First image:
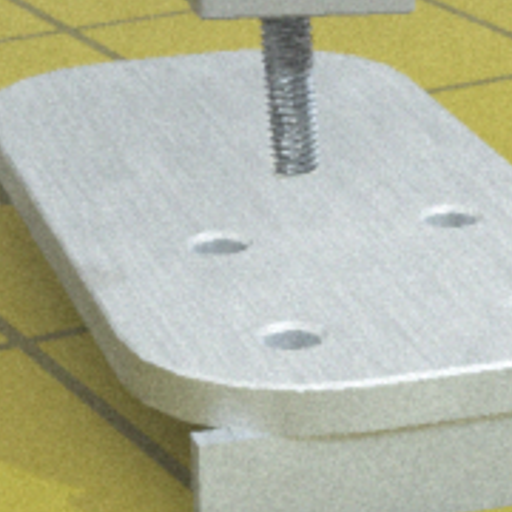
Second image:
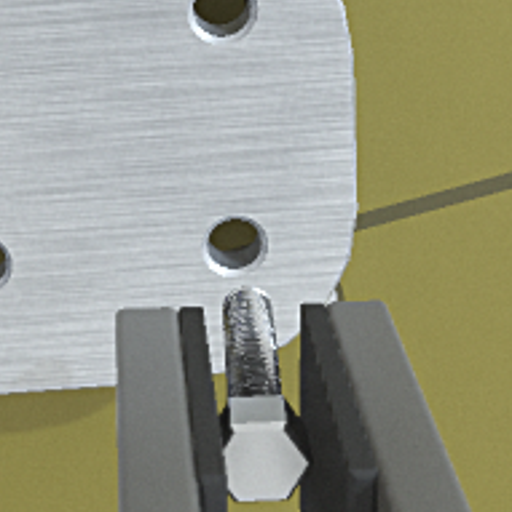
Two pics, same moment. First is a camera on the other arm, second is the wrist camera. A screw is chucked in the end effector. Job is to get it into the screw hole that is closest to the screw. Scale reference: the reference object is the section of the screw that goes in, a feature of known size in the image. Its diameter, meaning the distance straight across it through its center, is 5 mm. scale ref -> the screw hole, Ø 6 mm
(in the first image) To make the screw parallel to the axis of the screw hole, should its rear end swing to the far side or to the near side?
Near side
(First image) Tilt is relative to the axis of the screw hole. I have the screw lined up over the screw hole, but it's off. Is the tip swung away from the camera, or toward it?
Toward the camera.
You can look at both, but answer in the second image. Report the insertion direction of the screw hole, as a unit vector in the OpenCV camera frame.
[-0.05, -0.38, 0.92]
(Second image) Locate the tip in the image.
(247,307)
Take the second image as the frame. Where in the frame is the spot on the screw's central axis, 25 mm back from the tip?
(258,446)
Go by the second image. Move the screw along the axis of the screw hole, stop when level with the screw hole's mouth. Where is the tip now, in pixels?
(234,240)
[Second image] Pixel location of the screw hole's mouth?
(234,246)
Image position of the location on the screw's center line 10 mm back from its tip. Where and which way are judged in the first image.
(288,69)
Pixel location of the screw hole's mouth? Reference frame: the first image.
(291,335)
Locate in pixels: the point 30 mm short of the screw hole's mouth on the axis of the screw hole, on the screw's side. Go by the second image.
(259,378)
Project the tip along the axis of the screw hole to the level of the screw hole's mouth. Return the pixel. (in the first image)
(298,334)
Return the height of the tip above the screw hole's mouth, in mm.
17 mm
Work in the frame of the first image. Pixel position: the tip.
(295,172)
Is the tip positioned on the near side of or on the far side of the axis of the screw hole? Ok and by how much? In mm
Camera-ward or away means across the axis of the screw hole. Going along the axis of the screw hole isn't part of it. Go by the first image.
0 mm
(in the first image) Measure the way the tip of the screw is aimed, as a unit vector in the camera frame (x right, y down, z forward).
[0.06, 0.91, 0.41]
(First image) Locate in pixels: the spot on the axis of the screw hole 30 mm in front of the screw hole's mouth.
(285,36)
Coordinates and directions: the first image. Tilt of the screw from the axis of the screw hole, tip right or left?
Right
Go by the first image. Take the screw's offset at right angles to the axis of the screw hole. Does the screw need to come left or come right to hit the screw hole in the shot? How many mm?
Left, 1 mm
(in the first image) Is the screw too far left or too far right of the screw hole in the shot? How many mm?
Right, 1 mm
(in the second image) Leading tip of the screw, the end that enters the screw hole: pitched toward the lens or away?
Toward the lens
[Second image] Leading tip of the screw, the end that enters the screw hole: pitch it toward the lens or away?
Away
